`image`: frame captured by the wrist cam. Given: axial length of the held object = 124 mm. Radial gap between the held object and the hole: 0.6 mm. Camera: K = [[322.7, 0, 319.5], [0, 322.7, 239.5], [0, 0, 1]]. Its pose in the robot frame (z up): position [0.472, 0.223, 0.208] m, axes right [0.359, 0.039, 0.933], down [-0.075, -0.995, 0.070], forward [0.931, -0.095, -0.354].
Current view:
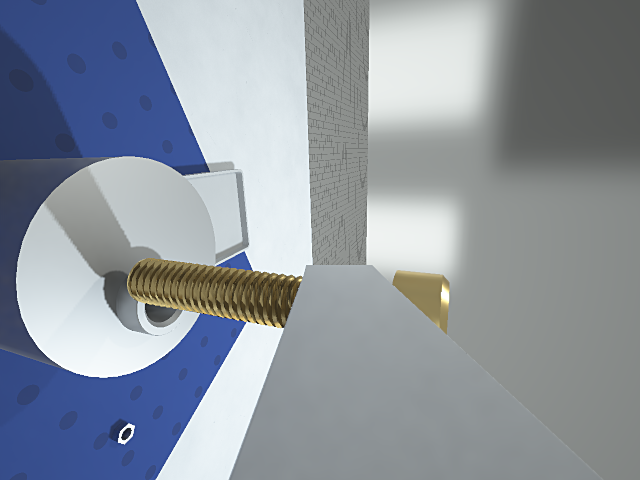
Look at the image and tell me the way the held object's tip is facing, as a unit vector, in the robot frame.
[0.00, 0.00, -1.00]
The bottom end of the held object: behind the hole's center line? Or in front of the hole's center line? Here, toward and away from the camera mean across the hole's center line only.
in front
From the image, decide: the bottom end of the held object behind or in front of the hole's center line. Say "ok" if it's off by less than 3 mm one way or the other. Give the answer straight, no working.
in front
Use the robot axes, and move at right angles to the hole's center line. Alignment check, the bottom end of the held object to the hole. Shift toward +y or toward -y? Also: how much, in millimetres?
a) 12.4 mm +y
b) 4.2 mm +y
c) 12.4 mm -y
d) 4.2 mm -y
c
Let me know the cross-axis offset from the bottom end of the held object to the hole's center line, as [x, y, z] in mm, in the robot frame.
[11.6, -12.4, 0.0]
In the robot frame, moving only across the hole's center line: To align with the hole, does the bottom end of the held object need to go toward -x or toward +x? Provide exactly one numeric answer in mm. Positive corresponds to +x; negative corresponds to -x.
11.6
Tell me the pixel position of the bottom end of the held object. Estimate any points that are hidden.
[145, 279]
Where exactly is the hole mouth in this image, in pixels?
[167, 300]
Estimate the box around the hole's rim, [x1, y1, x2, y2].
[148, 278, 183, 323]
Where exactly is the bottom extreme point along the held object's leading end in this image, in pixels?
[140, 300]
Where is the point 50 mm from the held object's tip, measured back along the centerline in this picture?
[242, 294]
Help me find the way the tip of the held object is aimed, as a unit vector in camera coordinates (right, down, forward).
[-0.93, -0.07, 0.35]
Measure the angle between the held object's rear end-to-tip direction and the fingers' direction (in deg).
69°
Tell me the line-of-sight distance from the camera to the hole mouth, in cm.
17.3 cm
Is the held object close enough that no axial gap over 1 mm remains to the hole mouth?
yes
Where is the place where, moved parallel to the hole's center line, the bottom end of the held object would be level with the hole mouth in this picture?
[145, 279]
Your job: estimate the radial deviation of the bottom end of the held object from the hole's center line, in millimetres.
17.0 mm
